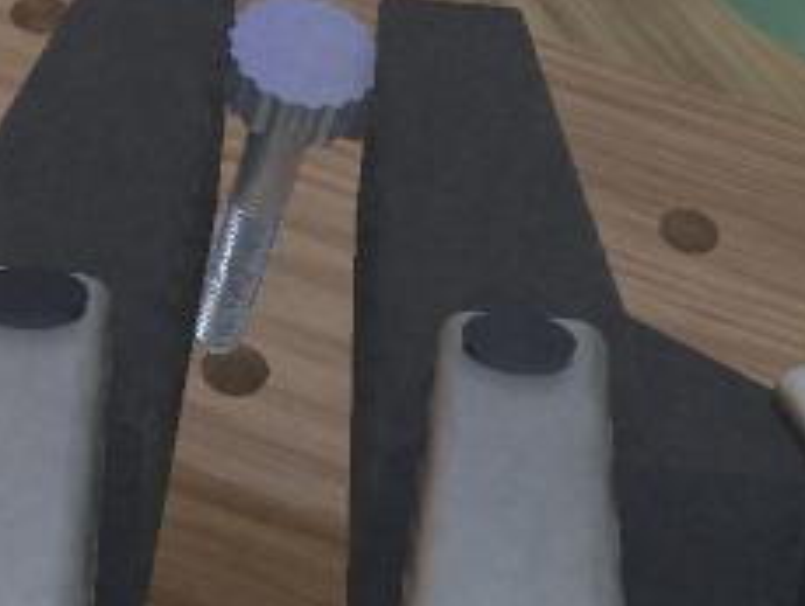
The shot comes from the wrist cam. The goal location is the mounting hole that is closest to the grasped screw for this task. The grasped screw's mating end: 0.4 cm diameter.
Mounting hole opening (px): (235, 369)
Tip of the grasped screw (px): (216, 331)
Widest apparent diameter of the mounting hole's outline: 68 px
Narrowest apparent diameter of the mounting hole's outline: 53 px
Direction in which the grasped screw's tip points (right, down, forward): [-0.26, 0.66, 0.70]
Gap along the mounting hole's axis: 6.5 mm
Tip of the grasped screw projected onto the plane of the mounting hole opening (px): (208, 388)
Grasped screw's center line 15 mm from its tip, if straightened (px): (235, 185)

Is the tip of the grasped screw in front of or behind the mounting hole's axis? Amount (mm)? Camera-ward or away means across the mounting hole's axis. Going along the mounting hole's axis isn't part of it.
In front, 2.0 mm

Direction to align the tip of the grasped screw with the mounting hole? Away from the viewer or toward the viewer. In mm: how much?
Away, 2.0 mm

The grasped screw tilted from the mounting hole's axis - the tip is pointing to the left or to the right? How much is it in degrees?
Left, 6.4 deg

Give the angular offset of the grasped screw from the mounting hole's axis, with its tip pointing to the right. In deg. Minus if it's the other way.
-6.4

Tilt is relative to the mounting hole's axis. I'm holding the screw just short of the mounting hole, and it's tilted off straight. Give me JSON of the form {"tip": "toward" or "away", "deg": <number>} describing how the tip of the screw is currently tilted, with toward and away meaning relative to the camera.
{"tip": "away", "deg": 1.5}

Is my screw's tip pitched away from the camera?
Yes.
